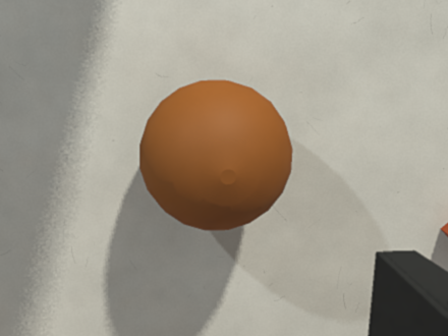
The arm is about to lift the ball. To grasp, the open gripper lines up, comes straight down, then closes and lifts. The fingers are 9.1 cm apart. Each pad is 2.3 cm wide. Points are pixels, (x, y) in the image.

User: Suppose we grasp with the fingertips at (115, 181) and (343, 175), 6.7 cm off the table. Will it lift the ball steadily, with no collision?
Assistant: No
